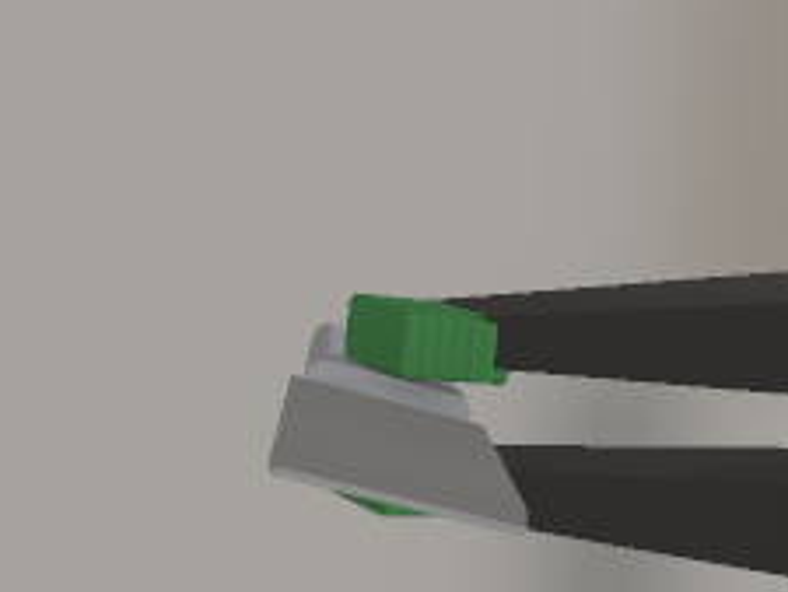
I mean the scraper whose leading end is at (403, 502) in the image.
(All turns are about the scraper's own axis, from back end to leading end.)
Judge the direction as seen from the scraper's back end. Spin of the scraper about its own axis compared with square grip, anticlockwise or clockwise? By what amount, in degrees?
9 degrees anticlockwise
